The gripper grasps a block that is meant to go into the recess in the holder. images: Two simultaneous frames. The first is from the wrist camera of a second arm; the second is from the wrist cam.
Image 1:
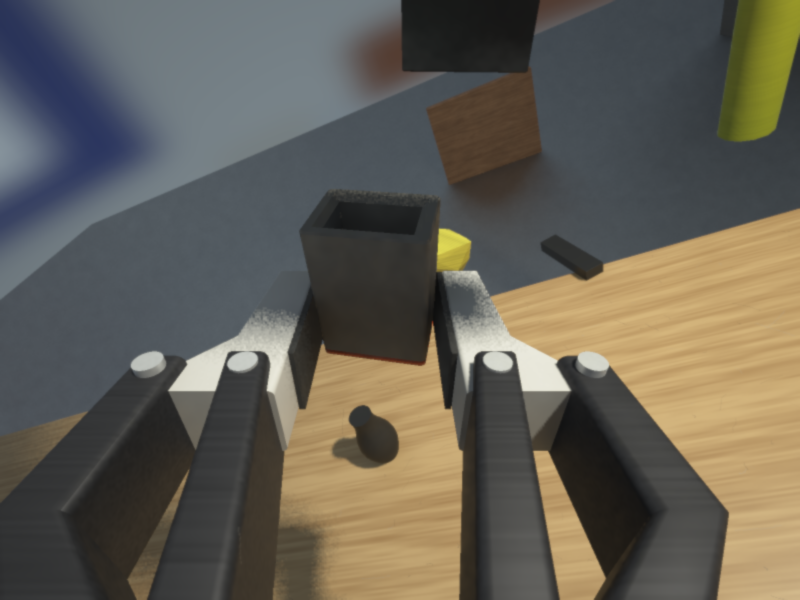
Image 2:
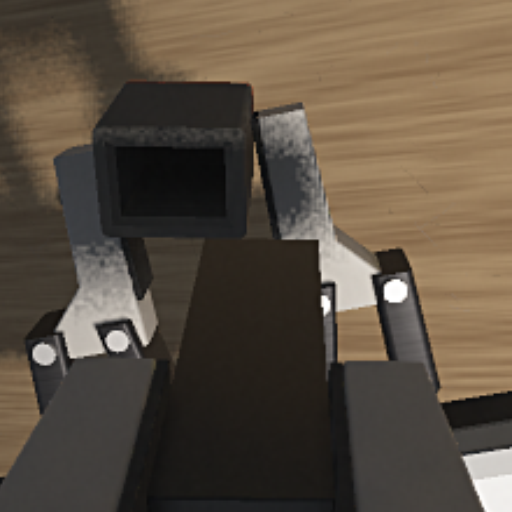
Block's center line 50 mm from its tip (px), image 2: (247, 470)
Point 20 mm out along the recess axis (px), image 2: (155, 227)
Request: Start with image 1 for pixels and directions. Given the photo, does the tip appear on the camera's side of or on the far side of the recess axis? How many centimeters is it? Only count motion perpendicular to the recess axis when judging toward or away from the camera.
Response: Camera's side, 0.7 cm
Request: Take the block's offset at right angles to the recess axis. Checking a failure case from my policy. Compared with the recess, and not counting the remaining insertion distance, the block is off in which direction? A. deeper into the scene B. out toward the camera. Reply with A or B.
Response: B
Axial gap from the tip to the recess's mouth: 2.6 cm
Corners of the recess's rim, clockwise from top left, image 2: (113, 148), (224, 150), (226, 220), (119, 218)
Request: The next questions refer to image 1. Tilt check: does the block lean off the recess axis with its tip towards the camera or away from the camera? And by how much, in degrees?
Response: 0 deg
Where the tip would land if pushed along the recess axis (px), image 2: (266, 209)
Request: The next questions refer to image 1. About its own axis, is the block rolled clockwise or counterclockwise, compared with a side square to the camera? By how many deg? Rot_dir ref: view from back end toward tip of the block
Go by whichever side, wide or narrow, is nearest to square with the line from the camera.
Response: Clockwise, 3 deg
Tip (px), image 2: (261, 271)
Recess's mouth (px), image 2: (170, 185)
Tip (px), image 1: (465, 64)
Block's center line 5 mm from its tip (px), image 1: (469, 20)
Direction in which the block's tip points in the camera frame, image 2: [0.00, -0.53, 0.85]
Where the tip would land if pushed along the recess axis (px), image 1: (452, 228)
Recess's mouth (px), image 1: (373, 212)
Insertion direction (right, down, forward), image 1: [0.03, 0.74, 0.67]
